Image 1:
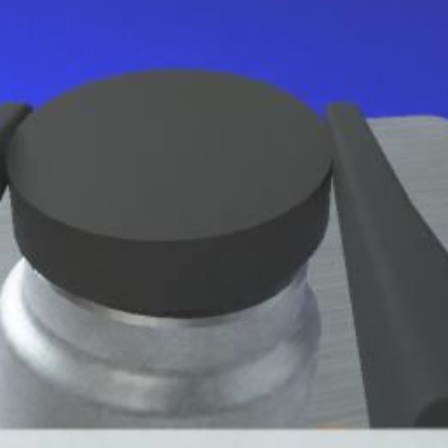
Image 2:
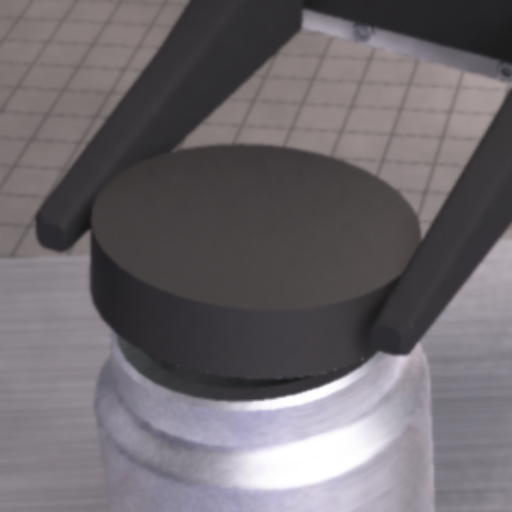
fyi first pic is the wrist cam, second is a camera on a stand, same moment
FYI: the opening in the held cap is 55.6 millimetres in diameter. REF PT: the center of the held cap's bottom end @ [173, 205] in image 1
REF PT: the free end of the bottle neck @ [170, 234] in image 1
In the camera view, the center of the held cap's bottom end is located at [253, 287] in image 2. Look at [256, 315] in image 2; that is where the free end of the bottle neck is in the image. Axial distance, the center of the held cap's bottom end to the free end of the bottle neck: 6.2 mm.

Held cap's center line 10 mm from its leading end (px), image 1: [172, 160]
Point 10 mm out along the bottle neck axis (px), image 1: [174, 188]
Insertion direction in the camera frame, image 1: [-0.12, 0.94, 0.31]
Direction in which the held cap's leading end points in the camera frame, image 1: [-0.02, 0.91, 0.40]
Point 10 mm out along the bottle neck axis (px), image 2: [252, 270]
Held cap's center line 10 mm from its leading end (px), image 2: [256, 240]
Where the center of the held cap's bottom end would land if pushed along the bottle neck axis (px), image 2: [255, 315]
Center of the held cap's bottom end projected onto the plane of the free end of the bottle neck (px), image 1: [170, 234]
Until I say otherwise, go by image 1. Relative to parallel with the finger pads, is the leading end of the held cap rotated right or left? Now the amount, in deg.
Left, 1 degree
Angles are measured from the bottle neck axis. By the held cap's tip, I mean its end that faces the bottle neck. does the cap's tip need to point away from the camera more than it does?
no
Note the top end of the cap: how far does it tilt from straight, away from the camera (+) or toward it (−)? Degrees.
-5°
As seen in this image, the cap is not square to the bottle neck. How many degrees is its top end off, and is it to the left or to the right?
6 degrees, to the left
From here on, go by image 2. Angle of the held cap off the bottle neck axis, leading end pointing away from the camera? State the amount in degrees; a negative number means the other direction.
-2
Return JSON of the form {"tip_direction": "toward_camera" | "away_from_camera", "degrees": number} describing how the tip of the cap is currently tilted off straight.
{"tip_direction": "toward_camera", "degrees": 2}
